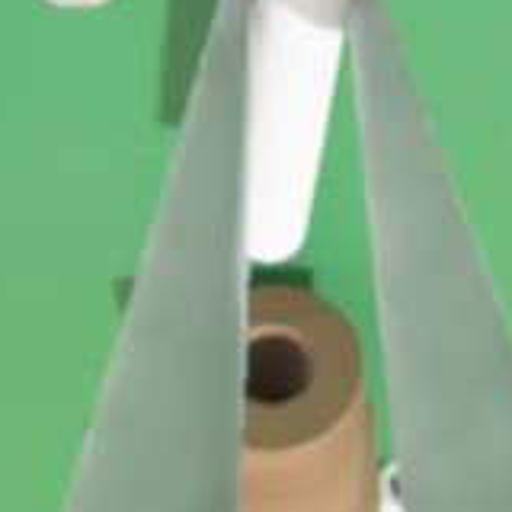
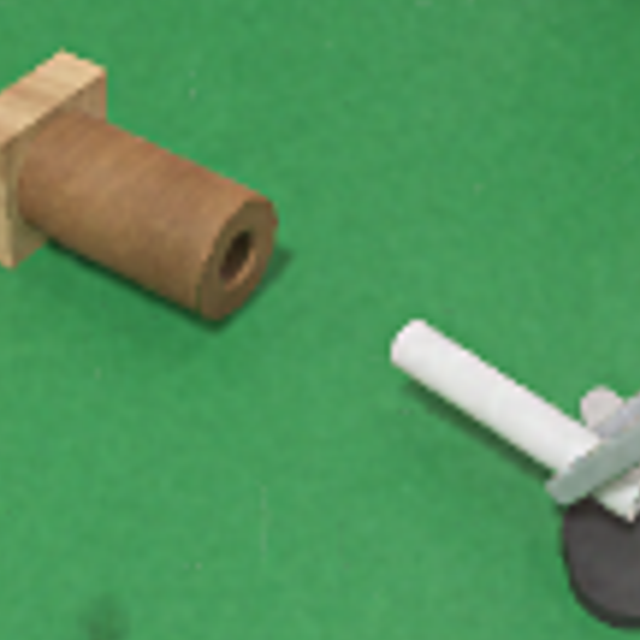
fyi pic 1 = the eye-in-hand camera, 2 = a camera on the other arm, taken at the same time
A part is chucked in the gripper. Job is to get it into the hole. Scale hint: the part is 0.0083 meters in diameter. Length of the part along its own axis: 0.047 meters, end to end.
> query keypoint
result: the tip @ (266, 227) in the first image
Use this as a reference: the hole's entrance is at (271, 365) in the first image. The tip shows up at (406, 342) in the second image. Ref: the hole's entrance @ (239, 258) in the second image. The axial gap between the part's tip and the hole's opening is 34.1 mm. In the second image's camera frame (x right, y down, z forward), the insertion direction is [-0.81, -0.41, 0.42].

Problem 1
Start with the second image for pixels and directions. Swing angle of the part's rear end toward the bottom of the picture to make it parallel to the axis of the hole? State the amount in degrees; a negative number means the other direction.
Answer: -6

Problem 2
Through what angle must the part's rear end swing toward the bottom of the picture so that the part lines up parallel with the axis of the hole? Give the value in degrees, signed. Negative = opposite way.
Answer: -6

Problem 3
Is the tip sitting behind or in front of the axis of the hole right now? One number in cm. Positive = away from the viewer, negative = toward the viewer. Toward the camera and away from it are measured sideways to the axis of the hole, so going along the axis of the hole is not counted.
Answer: -0.1

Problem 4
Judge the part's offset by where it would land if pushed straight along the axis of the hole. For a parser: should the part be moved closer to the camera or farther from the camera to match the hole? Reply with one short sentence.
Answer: It should be moved farther from the camera.

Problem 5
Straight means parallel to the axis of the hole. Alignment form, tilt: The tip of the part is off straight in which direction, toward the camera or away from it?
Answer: The tip is off straight by 4° away from the camera.
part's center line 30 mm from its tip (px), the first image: (293, 57)
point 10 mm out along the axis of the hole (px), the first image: (268, 327)
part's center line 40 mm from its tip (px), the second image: (605, 473)
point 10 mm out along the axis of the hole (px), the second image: (287, 282)
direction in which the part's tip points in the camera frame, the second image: [-0.73, -0.49, 0.48]
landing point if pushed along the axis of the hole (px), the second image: (237, 258)
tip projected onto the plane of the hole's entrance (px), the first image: (277, 368)
